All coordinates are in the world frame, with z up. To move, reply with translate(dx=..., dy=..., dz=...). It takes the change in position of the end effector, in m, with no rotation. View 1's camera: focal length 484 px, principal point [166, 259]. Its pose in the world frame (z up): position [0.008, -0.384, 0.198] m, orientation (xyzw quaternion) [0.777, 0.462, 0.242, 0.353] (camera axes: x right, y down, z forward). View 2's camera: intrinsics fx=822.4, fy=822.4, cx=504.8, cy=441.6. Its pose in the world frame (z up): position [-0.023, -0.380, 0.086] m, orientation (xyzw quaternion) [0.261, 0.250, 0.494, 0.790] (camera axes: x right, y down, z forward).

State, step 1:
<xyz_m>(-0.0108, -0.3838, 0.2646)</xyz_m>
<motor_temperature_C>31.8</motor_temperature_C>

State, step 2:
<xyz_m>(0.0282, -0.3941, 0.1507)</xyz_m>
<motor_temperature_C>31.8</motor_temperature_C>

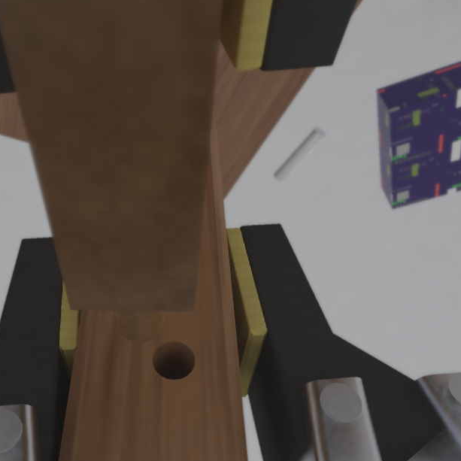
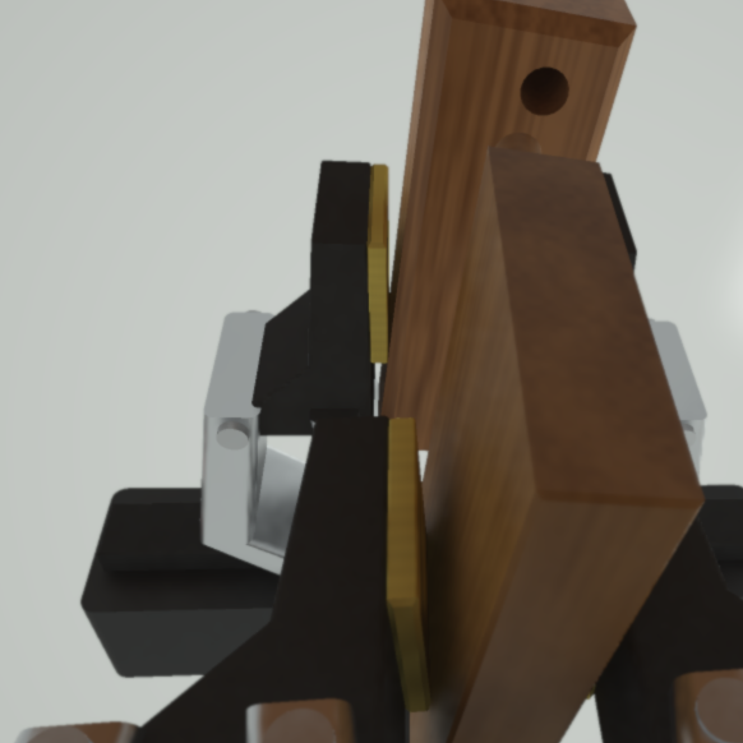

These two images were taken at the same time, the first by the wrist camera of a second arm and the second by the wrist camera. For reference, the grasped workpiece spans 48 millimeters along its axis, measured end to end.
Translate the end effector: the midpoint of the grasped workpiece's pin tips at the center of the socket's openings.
translate(dx=0.0110, dy=-0.0016, dz=-0.0014)
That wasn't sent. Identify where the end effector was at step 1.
(-0.0108, -0.3838, 0.2646)
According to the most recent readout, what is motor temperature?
31.8 C
